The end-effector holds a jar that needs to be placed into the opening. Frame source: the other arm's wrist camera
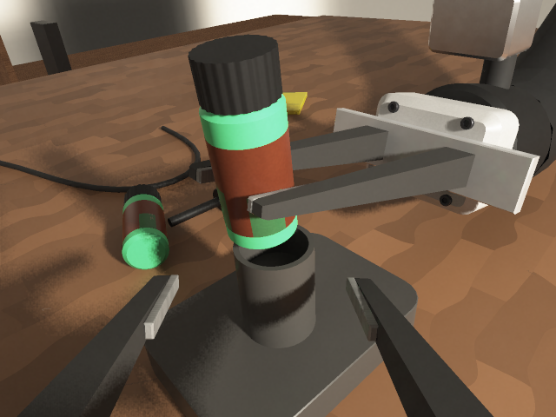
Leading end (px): [262, 229]
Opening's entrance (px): [273, 243]
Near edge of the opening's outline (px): [276, 266]
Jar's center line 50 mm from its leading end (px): [237, 74]
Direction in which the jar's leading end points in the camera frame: [0.10, 0.78, 0.61]
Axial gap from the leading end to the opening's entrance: 7.9 mm
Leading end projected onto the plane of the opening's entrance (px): [264, 249]
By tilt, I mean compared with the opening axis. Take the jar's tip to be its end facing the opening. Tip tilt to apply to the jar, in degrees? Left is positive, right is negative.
+3°
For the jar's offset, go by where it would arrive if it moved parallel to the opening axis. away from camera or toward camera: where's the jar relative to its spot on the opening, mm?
toward camera, 2.5 mm
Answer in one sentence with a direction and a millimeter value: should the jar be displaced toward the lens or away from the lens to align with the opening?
It should be displaced 2.5 mm away from the lens.
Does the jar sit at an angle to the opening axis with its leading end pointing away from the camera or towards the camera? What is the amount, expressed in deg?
Away, 6°
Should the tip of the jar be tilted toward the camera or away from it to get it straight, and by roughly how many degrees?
Toward the camera, 6°
